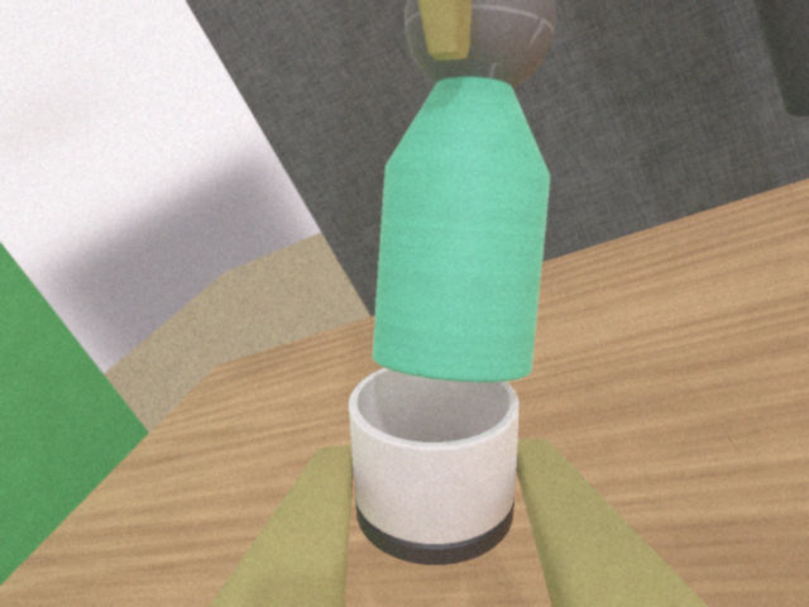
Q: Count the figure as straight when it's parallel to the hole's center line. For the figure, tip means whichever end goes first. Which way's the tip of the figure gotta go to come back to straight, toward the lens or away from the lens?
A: Away

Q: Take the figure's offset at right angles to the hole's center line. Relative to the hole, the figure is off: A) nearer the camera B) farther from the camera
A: A

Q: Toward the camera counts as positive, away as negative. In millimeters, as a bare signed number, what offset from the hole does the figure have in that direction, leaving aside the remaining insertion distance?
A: 3.3

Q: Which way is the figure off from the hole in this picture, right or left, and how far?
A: Right, 3.2 mm

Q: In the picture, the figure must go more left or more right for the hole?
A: More left

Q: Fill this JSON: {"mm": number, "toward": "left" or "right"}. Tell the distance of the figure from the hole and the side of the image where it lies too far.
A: {"mm": 3.2, "toward": "right"}

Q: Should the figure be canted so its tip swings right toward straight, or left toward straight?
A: Right
